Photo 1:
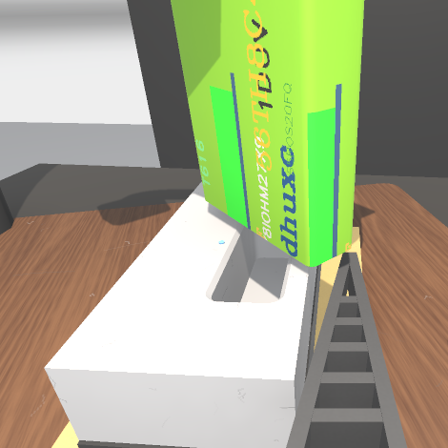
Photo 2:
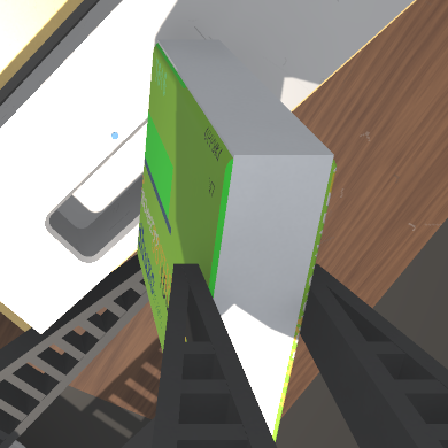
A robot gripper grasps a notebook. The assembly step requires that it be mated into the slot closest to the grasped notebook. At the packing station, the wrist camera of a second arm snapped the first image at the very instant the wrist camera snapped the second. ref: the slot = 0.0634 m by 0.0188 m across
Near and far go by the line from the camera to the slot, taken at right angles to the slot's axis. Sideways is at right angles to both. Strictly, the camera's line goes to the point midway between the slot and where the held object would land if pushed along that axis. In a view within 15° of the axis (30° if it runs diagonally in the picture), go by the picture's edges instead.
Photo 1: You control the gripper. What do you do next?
Swing the notebook's tail end 3 deg to the far side, pivoting on its leading end. Turn it 44 deg clockwise, as seen from its tail end. Move the notebook 3.3 mm left and 7.5 mm to the near side. Then guide it straight in.
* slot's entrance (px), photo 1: (262, 243)
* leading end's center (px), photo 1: (270, 220)
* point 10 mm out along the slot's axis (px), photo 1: (260, 215)
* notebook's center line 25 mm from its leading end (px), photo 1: (265, 147)
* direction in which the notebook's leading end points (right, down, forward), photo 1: [0.03, 0.81, 0.58]
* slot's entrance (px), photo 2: (147, 168)
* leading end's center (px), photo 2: (176, 157)
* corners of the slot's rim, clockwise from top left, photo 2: (44, 222), (213, 60), (256, 110), (89, 263)
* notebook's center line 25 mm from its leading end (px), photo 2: (192, 193)
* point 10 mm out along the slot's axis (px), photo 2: (153, 180)
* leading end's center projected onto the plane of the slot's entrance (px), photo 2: (172, 152)
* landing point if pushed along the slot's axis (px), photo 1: (271, 233)
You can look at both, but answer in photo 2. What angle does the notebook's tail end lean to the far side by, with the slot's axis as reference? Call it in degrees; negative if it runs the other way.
1
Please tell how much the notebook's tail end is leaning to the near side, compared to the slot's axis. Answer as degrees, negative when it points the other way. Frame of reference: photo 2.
-1
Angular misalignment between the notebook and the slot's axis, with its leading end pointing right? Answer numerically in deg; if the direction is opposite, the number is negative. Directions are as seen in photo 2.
3
